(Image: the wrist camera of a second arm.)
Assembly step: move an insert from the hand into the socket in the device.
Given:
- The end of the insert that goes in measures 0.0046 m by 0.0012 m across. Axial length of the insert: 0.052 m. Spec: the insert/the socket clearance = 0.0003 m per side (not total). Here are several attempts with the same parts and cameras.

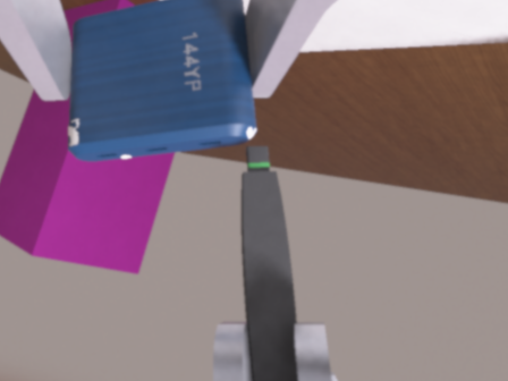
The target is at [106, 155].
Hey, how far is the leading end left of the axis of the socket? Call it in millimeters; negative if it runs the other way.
-33
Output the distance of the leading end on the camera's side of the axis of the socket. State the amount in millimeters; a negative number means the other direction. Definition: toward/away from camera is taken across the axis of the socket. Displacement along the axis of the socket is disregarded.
8
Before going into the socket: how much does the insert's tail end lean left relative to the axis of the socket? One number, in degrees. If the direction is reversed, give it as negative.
1
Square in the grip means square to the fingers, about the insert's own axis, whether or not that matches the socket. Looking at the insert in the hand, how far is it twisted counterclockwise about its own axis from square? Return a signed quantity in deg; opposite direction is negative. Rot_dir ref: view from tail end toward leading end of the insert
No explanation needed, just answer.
-16
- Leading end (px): [256, 146]

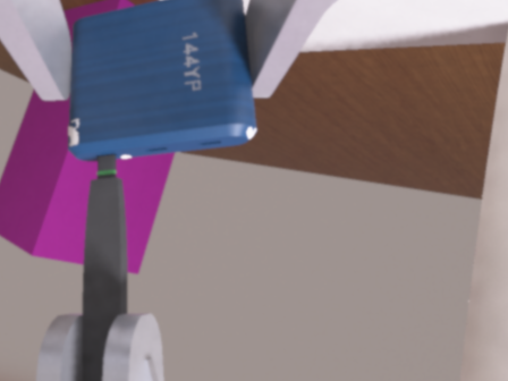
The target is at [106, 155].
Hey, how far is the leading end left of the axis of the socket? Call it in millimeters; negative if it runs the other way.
0
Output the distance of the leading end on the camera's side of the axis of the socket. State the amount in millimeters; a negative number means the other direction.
0
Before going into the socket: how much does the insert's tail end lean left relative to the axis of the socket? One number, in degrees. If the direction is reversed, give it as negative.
0
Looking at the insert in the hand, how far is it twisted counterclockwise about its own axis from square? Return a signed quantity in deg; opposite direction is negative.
0
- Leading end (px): [106, 156]

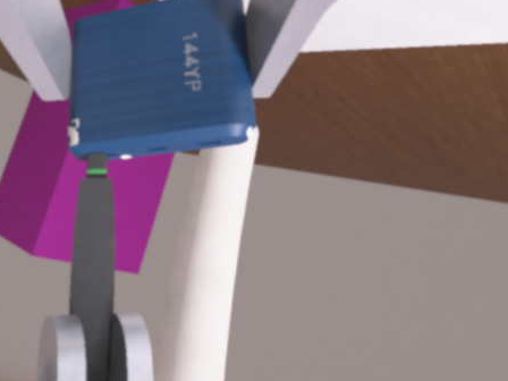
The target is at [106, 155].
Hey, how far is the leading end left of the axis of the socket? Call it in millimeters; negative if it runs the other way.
2
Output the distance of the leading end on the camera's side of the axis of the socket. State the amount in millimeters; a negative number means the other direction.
2
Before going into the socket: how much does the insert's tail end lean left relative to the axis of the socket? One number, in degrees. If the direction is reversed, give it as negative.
1
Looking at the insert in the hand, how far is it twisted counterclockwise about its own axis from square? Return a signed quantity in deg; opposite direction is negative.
32
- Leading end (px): [97, 154]

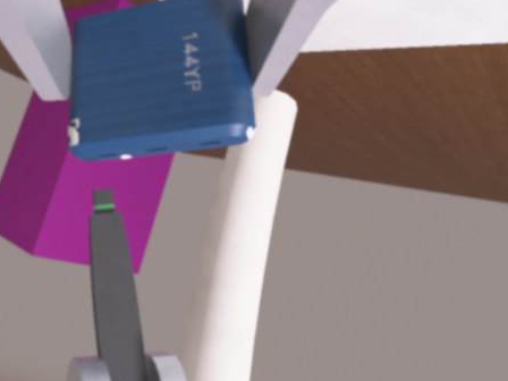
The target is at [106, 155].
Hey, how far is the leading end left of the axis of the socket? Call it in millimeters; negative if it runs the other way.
1
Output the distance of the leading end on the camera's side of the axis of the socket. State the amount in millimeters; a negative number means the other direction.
1
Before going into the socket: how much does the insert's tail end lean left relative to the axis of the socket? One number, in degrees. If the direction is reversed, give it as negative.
-7
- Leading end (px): [101, 189]
